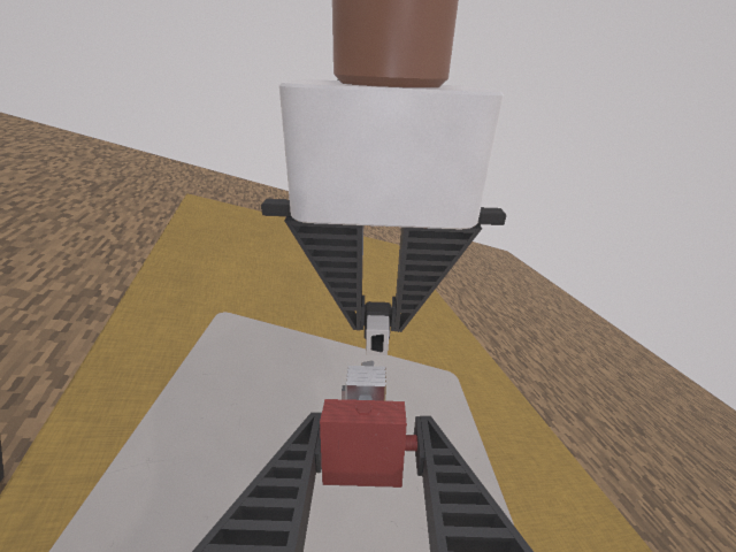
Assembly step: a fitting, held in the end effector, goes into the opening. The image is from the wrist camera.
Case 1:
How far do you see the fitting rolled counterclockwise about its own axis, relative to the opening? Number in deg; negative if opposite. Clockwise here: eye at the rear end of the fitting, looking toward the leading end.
1
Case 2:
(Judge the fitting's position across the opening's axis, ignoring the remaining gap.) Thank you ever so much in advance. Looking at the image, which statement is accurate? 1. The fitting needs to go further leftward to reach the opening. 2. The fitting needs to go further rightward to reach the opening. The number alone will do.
2
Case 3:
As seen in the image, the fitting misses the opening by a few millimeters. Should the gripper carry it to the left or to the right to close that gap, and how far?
To the right, 4.6 mm
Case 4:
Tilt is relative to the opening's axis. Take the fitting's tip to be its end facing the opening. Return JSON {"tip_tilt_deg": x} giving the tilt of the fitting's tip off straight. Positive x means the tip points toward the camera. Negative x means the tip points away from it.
{"tip_tilt_deg": -12}
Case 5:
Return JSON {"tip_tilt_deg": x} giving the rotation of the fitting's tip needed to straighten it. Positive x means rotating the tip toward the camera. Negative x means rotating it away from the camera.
{"tip_tilt_deg": 12}
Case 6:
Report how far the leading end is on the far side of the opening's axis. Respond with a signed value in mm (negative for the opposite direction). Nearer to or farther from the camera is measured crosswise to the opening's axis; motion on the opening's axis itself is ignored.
-4.6
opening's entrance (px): (377, 343)
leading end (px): (367, 371)
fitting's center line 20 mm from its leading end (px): (365, 400)
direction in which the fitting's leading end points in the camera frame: [0.01, -0.35, 0.94]
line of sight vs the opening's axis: 44°
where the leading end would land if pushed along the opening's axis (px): (368, 336)
